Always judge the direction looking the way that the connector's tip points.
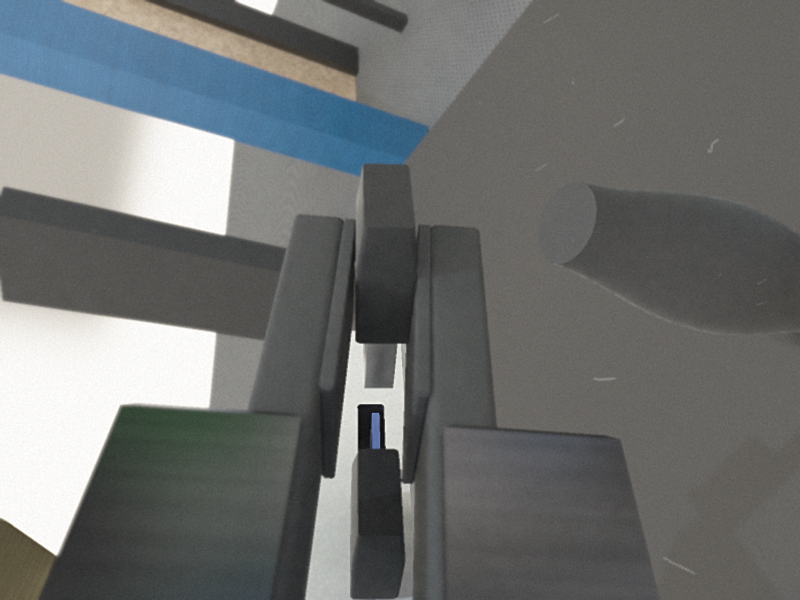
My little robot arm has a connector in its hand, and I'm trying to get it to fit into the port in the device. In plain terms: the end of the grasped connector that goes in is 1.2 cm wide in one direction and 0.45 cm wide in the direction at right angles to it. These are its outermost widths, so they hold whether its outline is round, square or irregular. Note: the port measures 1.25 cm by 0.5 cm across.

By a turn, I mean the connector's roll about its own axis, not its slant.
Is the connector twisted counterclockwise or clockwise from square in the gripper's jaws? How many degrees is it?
Counterclockwise, 5 degrees

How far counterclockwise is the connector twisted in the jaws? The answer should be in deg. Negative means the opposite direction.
5

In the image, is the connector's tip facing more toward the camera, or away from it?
Away
